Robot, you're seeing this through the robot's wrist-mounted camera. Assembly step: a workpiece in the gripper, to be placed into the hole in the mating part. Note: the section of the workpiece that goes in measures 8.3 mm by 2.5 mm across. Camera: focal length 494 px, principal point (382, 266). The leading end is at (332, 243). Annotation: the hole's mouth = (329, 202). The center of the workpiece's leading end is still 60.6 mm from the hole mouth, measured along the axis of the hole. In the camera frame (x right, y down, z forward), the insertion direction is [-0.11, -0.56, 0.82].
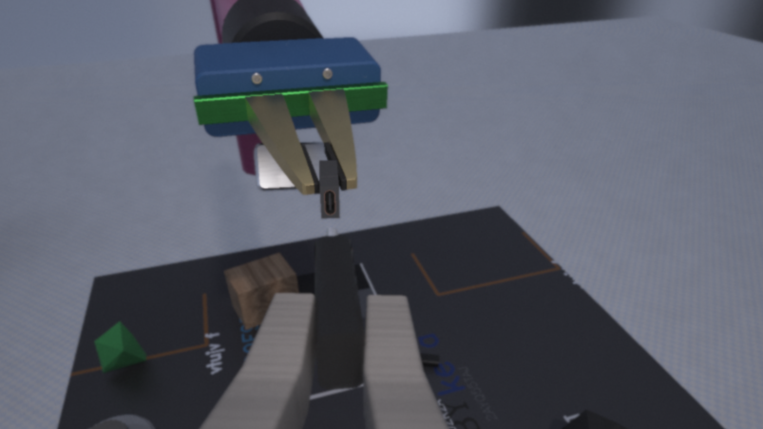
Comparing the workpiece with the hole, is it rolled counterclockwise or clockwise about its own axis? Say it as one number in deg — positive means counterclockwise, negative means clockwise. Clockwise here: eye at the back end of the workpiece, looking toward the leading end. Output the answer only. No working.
0
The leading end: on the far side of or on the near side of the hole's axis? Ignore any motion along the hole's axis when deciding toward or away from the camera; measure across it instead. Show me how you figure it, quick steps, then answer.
Leading end at (332, 243), hole at (329, 202)
Gap along the axis ≈ 60.6 mm
Pushed straight in, it lands at (327, 147)
Its miss has a component of 55.4 px to the near side
Scale that way ≈ 2.75 px/mm
Offset = 55.4 / 2.75 = 20.1 mm
Final answer: Near side
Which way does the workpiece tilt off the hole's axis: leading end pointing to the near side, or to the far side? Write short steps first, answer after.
Leading end at (332, 243)
30 mm back along its center line: (338, 323)
If it were straight, that would be at (337, 331)
The difference has a component of 7.4 px to the near side
At about 4.33 px/mm, that's 7.4 / 4.33 = 1.7 mm
Its back end leans asin(1.7 / 30) = 3° that way, so its leading end points to the far side
Final answer: Far side
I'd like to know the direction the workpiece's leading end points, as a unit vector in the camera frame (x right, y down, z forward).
[-0.12, -0.51, 0.85]
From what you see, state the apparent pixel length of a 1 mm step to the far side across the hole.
2.6
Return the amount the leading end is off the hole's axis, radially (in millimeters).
20.1 mm
